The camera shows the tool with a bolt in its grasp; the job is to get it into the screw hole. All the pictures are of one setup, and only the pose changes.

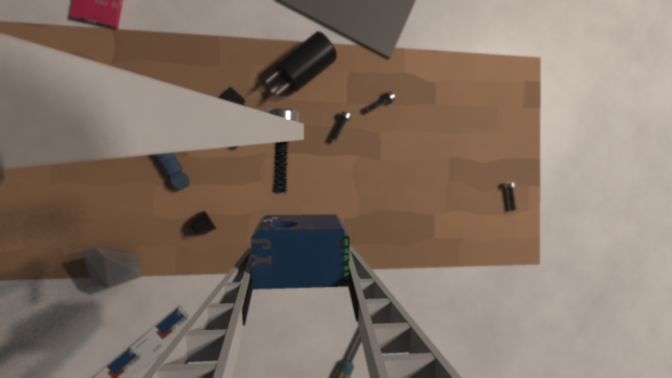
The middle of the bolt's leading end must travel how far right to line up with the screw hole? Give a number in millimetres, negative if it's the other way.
1.3

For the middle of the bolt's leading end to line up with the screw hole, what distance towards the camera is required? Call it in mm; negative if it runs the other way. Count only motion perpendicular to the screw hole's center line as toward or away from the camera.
-0.6

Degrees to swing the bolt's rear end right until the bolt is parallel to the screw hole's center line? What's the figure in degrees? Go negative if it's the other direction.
-2.4
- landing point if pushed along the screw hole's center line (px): (280, 224)
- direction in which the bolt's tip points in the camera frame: [-0.04, 1.00, 0.08]

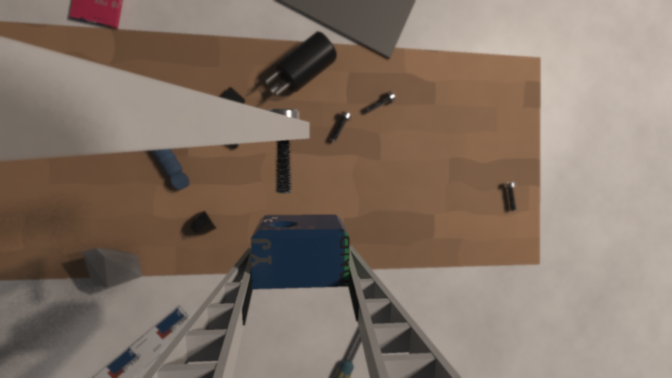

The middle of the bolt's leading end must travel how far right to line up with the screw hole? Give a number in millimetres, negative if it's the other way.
0.0

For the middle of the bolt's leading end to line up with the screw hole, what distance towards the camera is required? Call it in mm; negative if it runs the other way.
0.0

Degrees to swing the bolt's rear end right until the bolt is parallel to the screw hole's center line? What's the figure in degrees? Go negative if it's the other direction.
0.0
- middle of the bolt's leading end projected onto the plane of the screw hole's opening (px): (284, 224)
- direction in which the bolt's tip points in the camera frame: [-0.01, 0.99, 0.12]

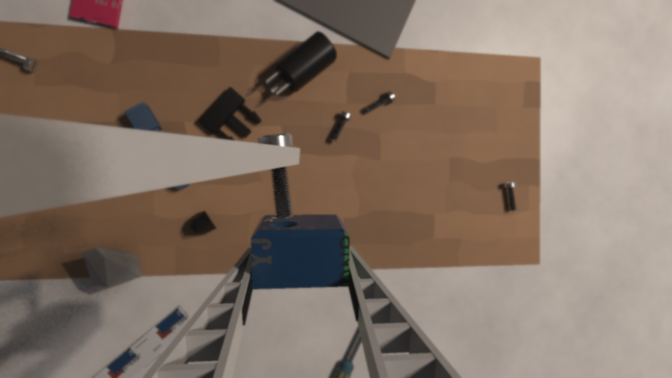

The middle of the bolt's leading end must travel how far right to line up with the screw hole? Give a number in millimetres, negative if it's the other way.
-0.2

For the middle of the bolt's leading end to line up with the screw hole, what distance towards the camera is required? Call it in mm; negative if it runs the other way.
-2.7

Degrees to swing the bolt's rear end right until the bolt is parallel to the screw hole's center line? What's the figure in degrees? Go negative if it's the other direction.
5.9
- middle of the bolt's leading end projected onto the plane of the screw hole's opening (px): (284, 225)
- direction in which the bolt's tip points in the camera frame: [0.10, 0.99, 0.13]

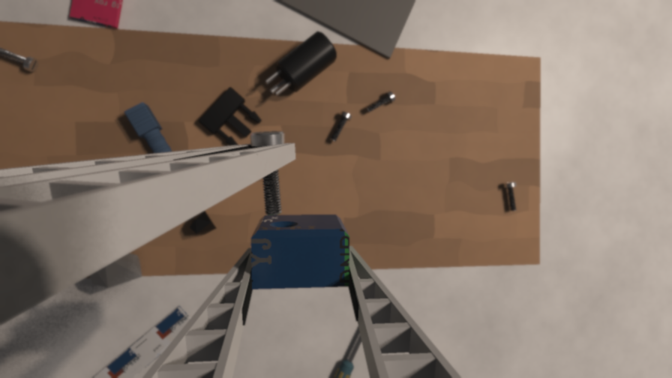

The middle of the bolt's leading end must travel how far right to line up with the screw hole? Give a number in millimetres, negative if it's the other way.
3.6

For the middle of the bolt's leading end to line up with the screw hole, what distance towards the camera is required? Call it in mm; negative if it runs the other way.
0.8

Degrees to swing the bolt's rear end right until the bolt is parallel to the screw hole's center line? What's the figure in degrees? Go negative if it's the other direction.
3.5
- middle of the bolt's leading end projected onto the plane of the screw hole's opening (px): (273, 223)
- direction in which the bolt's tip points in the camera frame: [0.04, 0.98, 0.21]

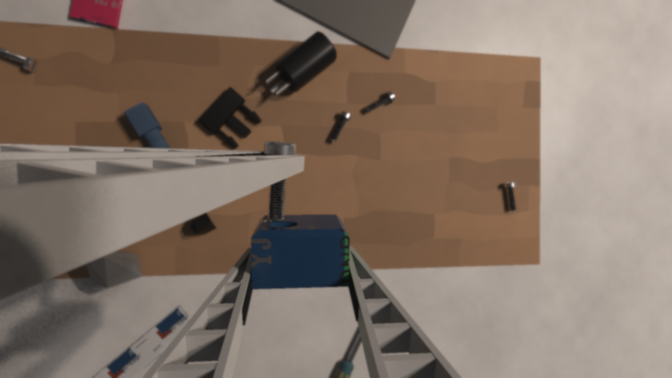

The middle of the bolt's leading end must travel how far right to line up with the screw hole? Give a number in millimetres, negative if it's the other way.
2.9

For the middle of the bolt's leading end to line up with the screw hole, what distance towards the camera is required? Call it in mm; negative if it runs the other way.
7.6

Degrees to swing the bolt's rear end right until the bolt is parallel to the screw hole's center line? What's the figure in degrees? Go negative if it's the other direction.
-4.1
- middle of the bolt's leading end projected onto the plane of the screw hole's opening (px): (275, 219)
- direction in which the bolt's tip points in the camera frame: [-0.08, 0.98, 0.16]

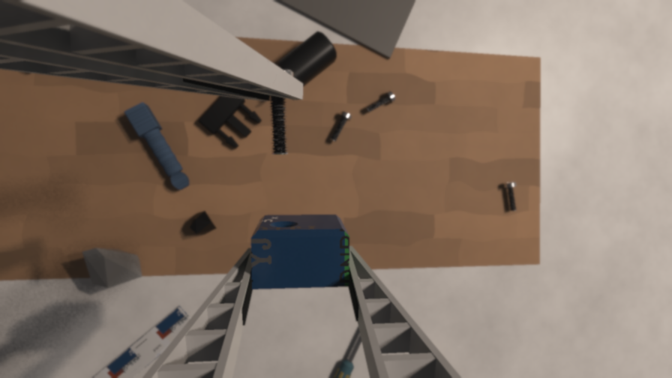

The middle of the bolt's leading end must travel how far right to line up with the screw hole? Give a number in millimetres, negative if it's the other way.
1.2

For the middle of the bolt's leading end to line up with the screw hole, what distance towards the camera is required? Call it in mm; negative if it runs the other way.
3.2

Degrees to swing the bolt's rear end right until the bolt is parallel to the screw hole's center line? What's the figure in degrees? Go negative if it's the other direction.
1.7
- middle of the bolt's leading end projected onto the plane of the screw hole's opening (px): (280, 222)
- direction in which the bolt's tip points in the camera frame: [0.02, 0.99, 0.15]

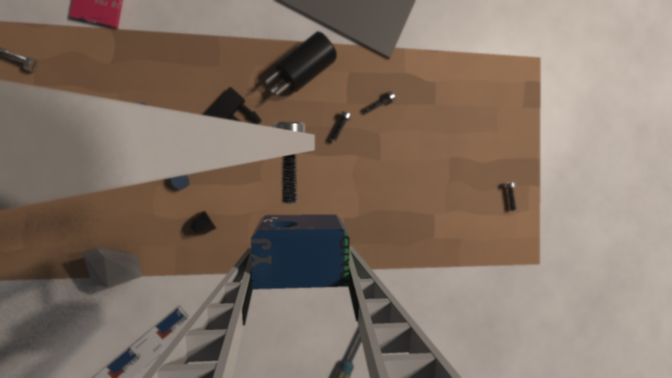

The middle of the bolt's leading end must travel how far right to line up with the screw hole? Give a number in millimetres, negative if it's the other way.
-2.0

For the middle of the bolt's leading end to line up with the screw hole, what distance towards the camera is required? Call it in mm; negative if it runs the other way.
3.2

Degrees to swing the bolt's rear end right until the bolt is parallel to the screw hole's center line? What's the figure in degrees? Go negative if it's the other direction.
0.0
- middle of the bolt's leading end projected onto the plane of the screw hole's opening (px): (289, 222)
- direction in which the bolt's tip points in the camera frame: [-0.01, 0.99, 0.12]
